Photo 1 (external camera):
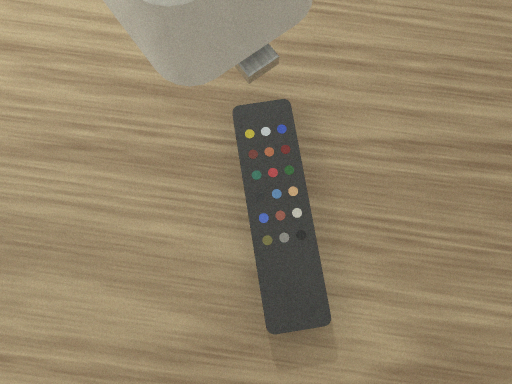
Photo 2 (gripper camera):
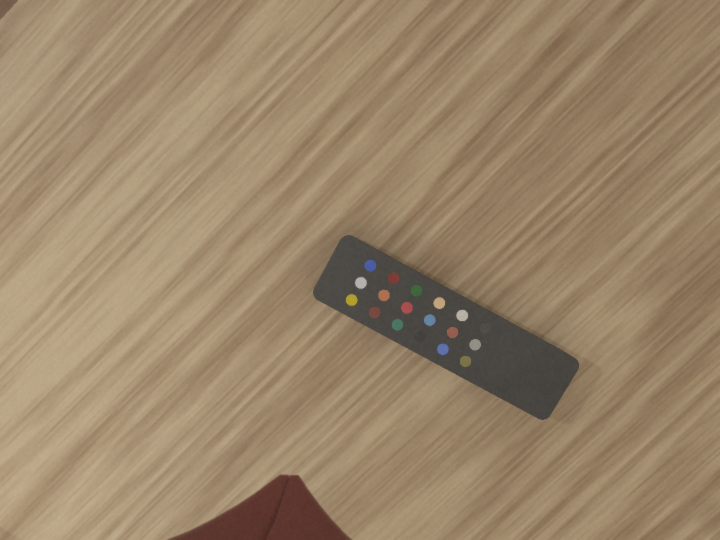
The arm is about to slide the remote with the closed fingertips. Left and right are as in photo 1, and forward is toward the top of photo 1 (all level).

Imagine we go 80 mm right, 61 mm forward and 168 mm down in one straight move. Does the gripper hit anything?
No.
